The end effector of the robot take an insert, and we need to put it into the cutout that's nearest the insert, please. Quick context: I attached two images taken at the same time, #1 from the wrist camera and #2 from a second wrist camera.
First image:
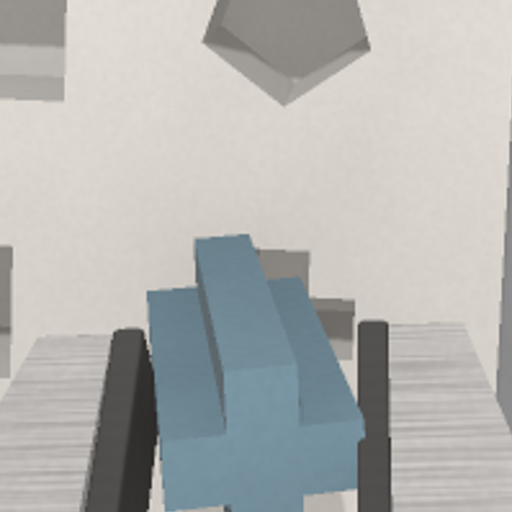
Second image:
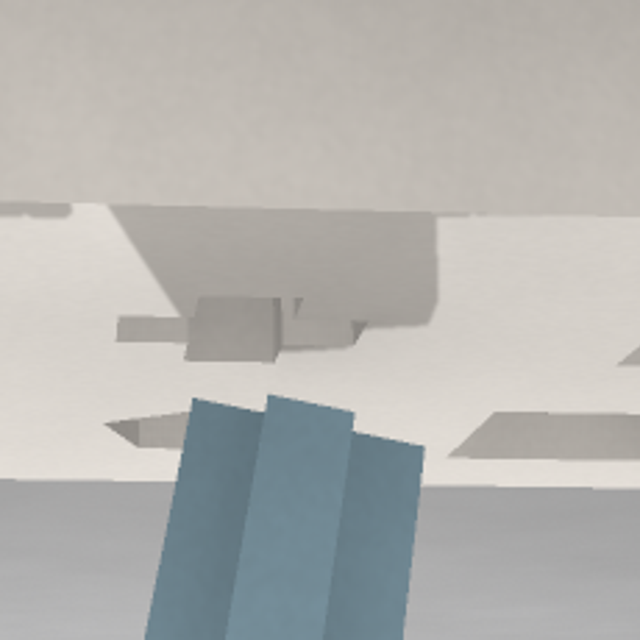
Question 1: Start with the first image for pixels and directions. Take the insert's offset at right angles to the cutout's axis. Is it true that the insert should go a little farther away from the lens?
Yes
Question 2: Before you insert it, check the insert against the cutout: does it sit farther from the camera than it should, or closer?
Closer
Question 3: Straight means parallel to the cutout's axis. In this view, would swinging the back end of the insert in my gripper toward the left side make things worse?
No
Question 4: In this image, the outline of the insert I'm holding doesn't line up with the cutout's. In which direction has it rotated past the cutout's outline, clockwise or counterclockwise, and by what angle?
Counterclockwise, 4.9°.
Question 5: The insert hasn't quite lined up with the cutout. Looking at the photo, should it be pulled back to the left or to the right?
It should be pulled back to the right.
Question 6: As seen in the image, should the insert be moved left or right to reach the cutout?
Right
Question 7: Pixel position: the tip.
(225, 310)
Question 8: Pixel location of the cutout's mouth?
(275, 326)
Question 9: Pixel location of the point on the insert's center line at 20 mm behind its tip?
(245, 388)
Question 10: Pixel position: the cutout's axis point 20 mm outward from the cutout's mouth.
(256, 400)
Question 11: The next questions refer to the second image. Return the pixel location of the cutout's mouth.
(239, 331)
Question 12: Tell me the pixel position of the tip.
(306, 431)
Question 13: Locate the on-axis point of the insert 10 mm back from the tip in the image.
(279, 599)
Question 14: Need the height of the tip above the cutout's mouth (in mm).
5.5
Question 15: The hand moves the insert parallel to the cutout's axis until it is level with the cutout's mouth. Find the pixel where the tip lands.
(303, 345)
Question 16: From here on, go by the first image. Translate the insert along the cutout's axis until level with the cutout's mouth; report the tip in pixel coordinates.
(231, 293)
